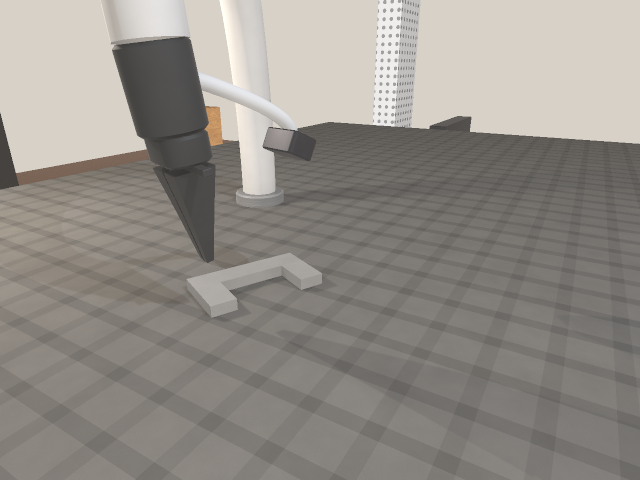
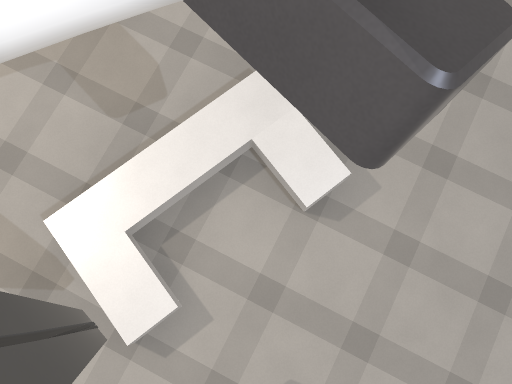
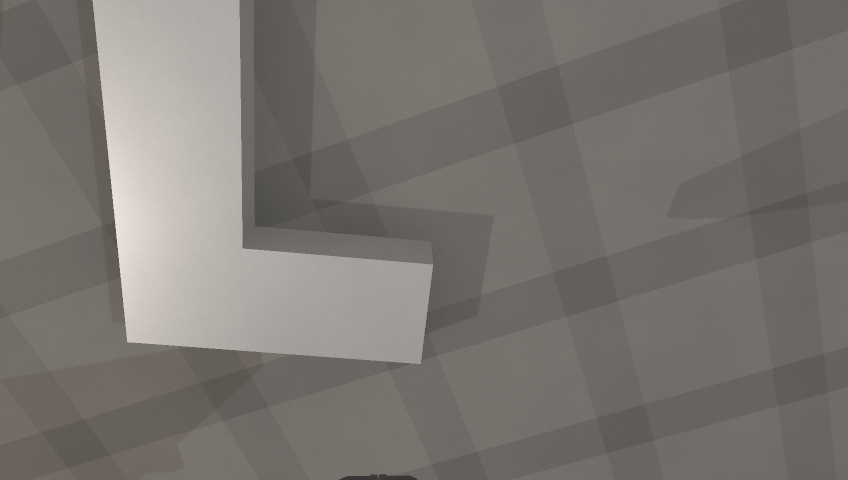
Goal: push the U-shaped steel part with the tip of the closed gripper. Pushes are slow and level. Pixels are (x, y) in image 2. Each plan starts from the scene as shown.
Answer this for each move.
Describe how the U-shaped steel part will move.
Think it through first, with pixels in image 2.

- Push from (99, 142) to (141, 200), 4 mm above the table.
Center of mass: (191, 187)
Looking along the push, its line passes 25 mm right of the center of mass.
Pushing on the right turns it counterclockwise.
Answer: It slides, and turns counterclockwise by about 15° (seen from above).

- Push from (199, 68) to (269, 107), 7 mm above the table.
Center of mass: (191, 187)
Looking along the push, its line passes 59 mm left of the center of mass.
Pushing on the left turns it clockwise.
Answer: It slides, and turns clockwise by about 15° (seen from above).

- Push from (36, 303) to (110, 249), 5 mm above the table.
Center of mass: (191, 187)
The line of the push goes through the center of mass.
That leaves almost no lever to turn it.
Answer: It slides along with almost no turn.
